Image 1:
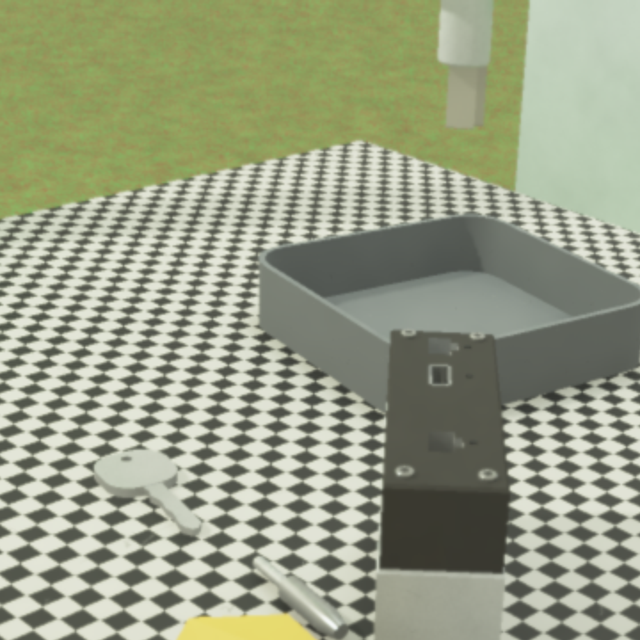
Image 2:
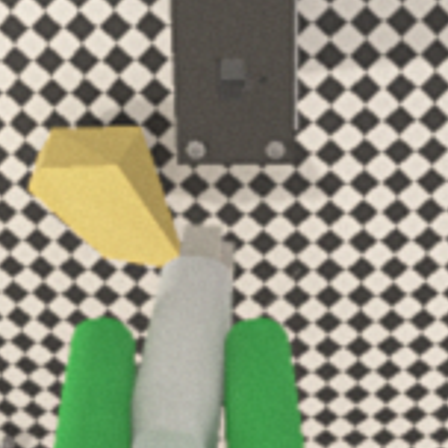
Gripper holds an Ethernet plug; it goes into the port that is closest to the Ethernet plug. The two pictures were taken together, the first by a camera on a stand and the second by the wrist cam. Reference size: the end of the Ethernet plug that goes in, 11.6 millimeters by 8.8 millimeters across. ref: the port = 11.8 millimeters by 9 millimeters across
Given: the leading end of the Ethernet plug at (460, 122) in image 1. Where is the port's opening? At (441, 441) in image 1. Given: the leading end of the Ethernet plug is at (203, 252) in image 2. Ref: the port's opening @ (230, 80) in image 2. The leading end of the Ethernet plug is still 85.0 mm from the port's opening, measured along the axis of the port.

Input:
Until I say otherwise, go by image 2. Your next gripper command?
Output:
Turn the Ethernet plug 2.2° anticlockwise, as seen from its tail end. Then guide it straight in.
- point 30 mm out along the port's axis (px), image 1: (447, 336)
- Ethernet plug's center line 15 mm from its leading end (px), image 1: (463, 59)
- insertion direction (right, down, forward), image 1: [-0.06, 0.89, 0.44]
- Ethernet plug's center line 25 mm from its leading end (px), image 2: (190, 333)
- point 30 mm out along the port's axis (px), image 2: (223, 127)
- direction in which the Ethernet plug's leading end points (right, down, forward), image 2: [0.10, -0.28, 0.96]
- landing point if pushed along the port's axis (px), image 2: (230, 80)
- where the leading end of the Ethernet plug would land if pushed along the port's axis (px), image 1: (441, 441)
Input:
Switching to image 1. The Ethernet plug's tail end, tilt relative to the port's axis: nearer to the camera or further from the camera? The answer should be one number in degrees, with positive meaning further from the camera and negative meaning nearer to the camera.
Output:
0.0
